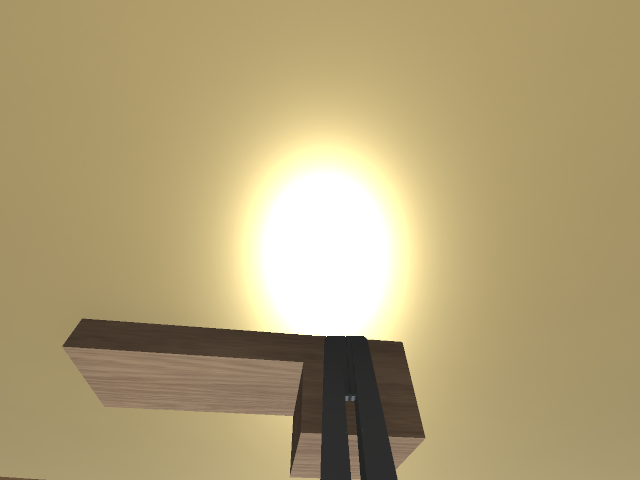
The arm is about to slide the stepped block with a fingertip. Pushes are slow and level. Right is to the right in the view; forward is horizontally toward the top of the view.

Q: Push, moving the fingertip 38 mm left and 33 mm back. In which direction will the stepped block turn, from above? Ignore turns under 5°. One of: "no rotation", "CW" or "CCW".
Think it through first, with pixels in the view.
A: The push goes from (345, 338) to (258, 381).
In the view, it goes mostly left.
The center of mass is at (284, 394). Projected to the push's height, it's at (285, 389).
The push's line passes above the center of mass.
Pushing left, above the center of mass, turns it counterclockwise.
Answer: CCW
